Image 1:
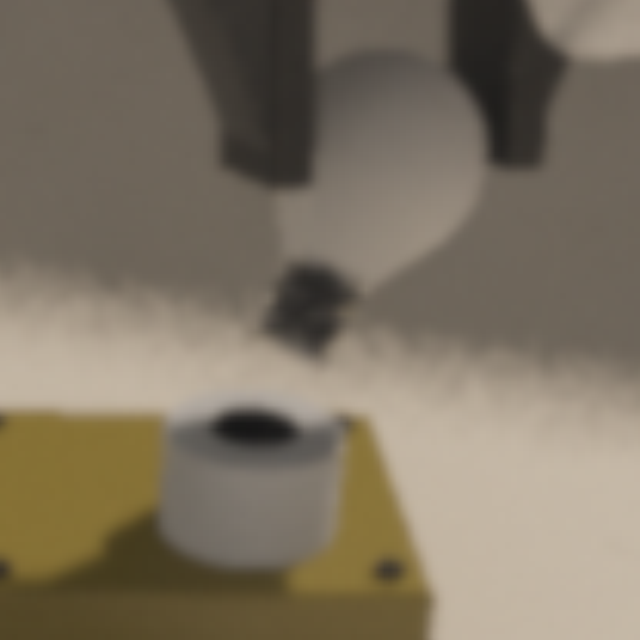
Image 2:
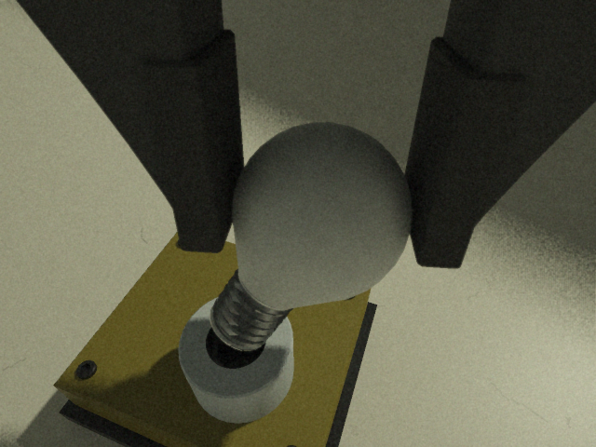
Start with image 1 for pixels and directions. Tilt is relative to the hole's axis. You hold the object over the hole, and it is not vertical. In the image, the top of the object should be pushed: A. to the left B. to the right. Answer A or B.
A
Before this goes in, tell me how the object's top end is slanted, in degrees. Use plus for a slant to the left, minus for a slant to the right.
-20°
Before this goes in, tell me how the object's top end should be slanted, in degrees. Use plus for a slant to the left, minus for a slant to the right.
+20°
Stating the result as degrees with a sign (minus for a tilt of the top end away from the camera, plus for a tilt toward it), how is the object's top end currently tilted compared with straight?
-29°
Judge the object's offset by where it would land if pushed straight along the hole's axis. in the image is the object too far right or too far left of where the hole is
too far right
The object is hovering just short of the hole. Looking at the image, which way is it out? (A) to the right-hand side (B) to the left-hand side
A
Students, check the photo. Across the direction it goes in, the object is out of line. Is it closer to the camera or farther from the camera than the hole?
Closer
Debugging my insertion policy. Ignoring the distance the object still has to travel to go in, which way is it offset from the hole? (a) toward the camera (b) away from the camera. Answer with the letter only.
a
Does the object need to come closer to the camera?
No.
